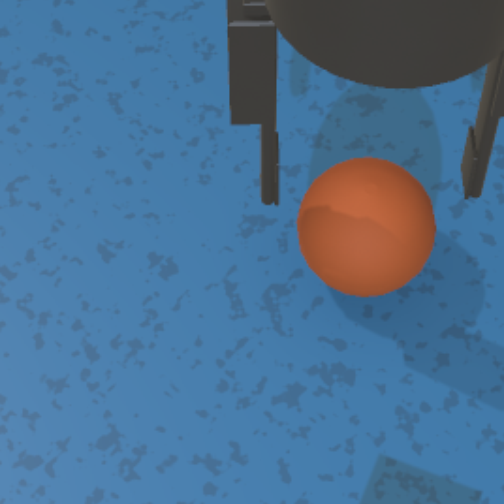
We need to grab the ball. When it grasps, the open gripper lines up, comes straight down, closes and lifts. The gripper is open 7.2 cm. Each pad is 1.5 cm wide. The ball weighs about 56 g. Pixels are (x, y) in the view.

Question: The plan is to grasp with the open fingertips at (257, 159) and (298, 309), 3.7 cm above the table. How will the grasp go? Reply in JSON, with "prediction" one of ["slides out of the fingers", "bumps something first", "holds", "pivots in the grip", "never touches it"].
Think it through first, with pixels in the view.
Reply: Way in: clear.
Between the pads: nothing. They close 0.3 cm to the side of it.
Answer: {"prediction": "never touches it"}
